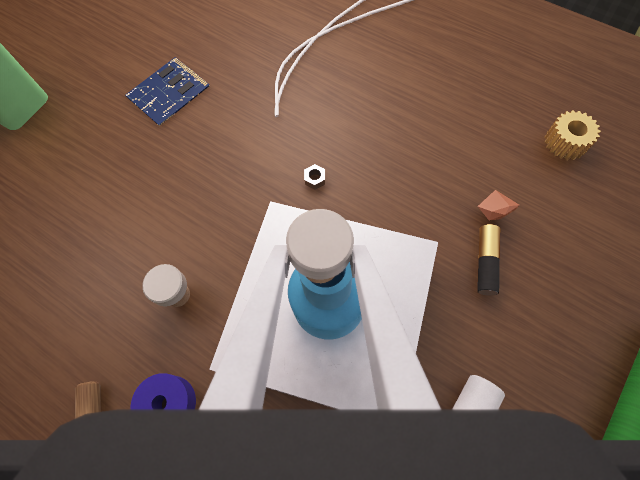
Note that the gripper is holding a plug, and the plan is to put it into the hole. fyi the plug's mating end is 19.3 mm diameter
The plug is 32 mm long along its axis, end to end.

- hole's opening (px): [325, 267]
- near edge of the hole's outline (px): [327, 287]
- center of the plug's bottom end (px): [319, 264]
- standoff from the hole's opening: 10.5 mm
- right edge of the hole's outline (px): [345, 265]

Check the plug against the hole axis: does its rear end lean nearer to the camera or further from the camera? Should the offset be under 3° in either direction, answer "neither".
neither

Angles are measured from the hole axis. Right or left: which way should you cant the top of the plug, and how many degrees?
Left, 2 degrees

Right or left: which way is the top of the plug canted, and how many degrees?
Right, 2 degrees

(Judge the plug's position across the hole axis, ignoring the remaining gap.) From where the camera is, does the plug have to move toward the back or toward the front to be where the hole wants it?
back
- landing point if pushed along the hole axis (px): [320, 271]
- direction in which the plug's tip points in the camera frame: [0.00, 0.37, 0.93]
